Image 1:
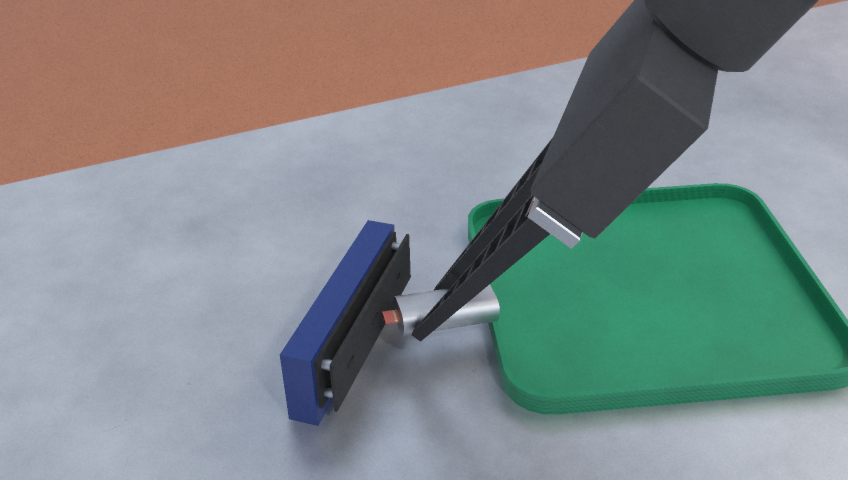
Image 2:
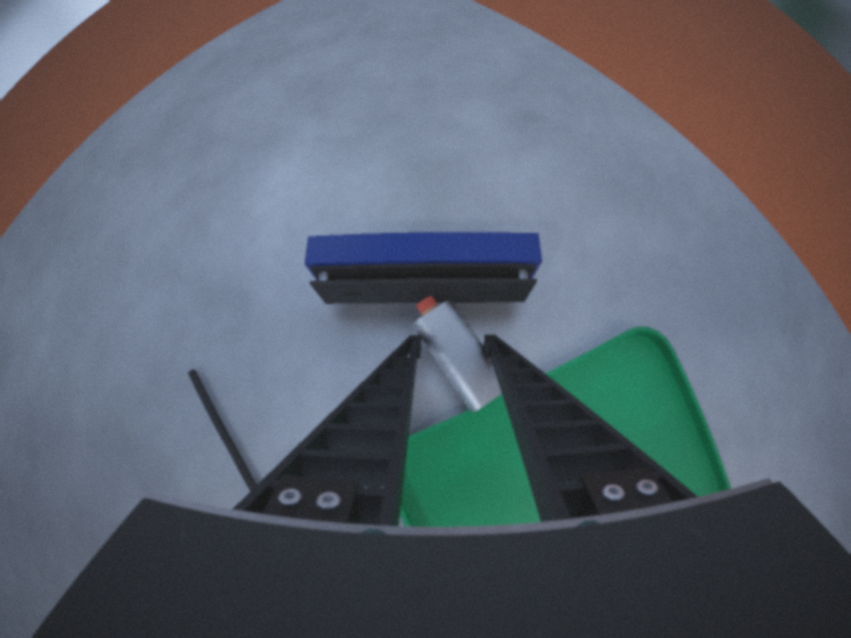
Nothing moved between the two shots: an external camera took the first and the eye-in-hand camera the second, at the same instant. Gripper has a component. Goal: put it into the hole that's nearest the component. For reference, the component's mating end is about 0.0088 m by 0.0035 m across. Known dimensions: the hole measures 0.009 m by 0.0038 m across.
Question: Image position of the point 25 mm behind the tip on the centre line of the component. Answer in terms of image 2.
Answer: [454, 345]
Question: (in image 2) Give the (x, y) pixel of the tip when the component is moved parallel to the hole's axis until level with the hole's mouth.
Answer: [424, 293]
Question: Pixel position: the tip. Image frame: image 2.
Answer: [424, 300]
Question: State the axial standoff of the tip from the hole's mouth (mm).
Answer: 3.6
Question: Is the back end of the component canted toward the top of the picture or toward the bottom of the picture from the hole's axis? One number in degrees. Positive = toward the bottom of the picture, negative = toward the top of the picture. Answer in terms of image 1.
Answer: -19.2
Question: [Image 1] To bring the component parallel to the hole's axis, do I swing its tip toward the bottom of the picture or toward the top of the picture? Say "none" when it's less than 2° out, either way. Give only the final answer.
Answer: Up
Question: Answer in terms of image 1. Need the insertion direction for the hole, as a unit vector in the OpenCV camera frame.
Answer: [-0.95, -0.16, 0.26]
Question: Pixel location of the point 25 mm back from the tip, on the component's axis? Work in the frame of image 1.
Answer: [434, 310]
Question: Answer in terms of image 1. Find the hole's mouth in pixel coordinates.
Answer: [375, 318]
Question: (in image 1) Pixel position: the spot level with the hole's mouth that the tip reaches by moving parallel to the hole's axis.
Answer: [376, 316]
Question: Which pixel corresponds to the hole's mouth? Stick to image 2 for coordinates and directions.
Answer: [420, 293]
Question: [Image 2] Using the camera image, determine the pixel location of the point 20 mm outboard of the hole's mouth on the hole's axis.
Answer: [420, 334]
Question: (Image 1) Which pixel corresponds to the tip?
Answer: [383, 318]
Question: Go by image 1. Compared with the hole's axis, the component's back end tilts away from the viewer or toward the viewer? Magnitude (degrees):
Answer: 27.7° away
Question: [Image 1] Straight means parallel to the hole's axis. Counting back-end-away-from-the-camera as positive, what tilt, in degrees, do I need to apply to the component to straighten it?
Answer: -27.7 degrees
